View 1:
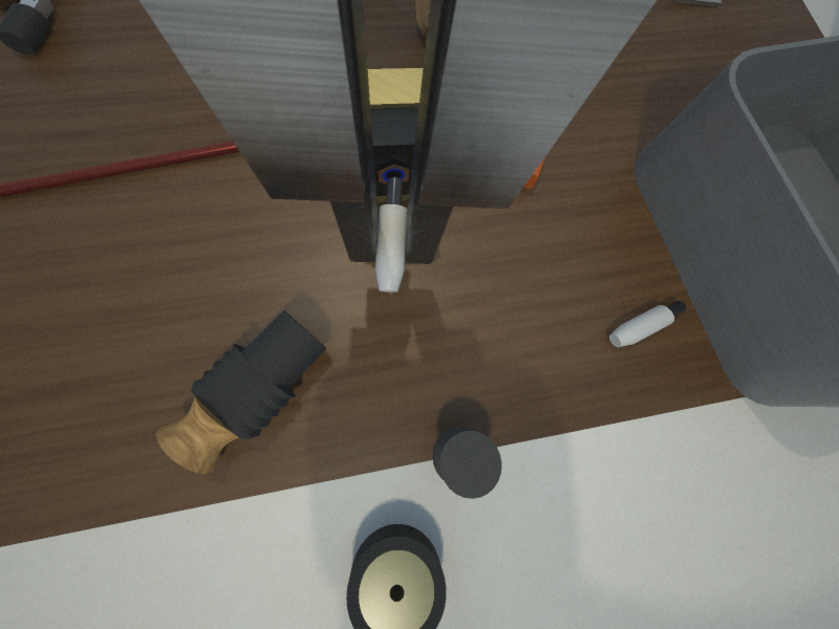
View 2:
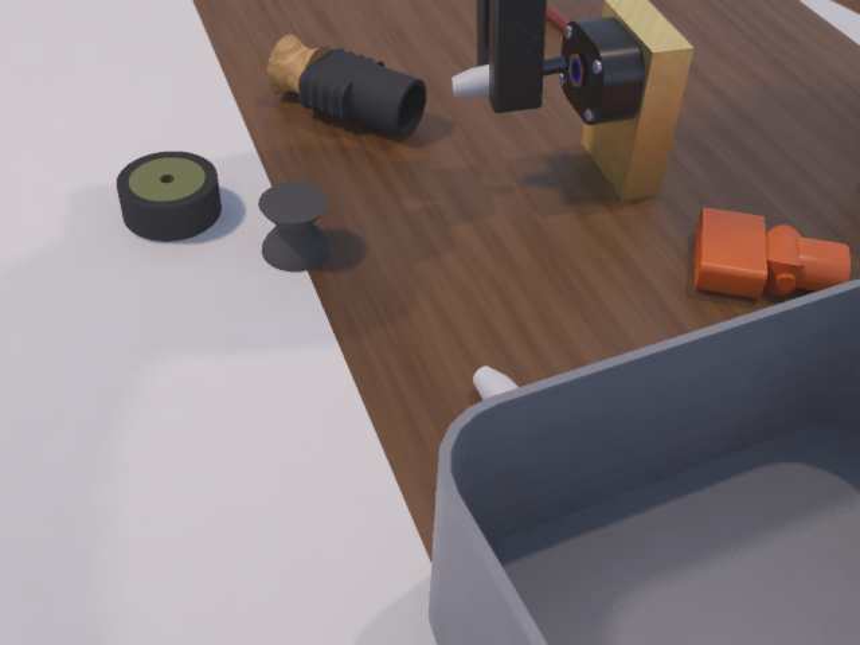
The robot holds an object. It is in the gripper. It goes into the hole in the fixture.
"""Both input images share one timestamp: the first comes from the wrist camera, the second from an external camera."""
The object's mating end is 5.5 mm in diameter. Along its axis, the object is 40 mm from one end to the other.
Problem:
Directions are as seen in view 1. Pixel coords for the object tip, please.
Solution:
(395, 179)
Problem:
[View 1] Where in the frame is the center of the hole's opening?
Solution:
(393, 175)
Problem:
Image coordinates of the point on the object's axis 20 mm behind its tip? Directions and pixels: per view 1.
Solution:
(391, 234)
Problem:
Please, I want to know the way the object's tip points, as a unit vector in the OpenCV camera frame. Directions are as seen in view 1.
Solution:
[0.05, -1.00, 0.07]
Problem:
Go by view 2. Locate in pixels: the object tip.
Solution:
(566, 62)
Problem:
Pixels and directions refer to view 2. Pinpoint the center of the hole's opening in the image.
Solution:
(575, 70)
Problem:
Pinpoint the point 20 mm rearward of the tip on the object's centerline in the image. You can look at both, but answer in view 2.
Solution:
(509, 75)
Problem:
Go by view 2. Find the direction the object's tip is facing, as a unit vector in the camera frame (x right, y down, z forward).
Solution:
[0.98, -0.21, -0.02]
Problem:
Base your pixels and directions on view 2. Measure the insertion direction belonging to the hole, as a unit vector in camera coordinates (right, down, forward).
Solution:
[0.96, -0.17, 0.23]
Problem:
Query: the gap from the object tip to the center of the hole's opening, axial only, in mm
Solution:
3.9
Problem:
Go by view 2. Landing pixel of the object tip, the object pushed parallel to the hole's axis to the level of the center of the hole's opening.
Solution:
(577, 61)
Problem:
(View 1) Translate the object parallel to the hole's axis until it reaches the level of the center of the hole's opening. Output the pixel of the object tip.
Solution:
(394, 169)
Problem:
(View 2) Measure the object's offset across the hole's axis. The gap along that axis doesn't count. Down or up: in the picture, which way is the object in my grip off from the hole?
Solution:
up
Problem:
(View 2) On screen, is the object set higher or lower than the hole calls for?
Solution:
higher
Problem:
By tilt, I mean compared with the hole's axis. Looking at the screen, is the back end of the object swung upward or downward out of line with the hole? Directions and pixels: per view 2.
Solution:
downward
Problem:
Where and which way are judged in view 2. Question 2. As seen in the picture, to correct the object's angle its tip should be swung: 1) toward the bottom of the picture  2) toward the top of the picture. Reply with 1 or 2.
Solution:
1
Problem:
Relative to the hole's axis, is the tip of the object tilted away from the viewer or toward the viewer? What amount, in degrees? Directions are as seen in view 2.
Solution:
13 degrees toward
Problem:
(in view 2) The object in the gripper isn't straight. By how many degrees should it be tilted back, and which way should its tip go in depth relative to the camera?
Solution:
13°, tip away from the camera
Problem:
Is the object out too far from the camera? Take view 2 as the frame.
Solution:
No
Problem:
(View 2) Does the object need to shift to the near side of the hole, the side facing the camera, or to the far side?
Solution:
far
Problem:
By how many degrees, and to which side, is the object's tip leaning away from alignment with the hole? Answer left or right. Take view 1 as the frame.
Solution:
10 degrees, right
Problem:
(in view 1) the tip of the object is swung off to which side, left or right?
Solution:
right
